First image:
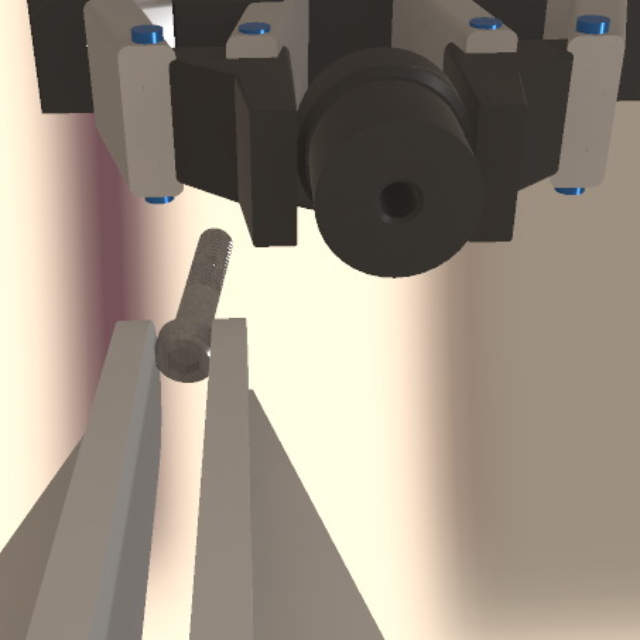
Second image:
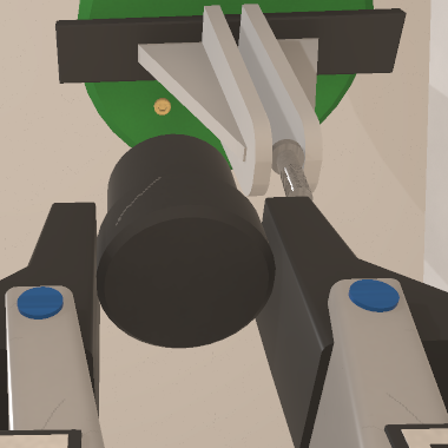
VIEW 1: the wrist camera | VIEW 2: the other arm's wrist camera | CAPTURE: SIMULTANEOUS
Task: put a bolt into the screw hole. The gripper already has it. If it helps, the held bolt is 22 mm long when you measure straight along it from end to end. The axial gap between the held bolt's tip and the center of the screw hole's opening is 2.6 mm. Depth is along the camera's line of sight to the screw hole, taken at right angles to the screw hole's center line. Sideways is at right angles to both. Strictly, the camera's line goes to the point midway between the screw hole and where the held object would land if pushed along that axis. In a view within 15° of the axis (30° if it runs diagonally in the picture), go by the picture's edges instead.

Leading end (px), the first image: [216, 242]
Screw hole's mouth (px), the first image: [399, 202]
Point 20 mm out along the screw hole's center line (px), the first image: [422, 283]
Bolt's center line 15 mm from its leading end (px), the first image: [194, 320]
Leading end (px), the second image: [300, 199]
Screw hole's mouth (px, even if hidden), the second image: [170, 192]
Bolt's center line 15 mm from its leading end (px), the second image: [289, 166]
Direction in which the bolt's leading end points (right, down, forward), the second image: [-0.14, 0.49, -0.86]
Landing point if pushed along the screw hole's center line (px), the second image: [304, 207]
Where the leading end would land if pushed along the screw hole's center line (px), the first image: [216, 232]
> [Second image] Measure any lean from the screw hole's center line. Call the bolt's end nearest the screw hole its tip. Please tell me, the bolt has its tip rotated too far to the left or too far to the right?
Too far to the left.
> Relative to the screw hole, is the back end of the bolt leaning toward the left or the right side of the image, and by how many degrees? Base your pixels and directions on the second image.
Toward the right side, 4 degrees
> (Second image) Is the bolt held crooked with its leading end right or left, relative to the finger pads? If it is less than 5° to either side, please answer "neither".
Left
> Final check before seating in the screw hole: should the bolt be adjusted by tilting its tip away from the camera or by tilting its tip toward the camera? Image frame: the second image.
It should be adjusted by tilting its tip 9° away from the camera.
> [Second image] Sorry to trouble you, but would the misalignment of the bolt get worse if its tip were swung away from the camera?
No
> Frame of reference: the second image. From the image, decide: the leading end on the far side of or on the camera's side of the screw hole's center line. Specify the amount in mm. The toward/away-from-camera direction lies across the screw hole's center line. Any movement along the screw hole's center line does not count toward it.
10.4 mm to the far side
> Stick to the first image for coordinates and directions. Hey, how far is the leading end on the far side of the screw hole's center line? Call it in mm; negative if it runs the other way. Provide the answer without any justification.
1.1
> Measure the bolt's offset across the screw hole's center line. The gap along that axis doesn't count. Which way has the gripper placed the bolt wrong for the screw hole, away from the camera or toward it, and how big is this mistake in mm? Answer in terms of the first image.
Away from the camera, 1.1 mm.
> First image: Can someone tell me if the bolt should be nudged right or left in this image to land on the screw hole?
It should be nudged right.
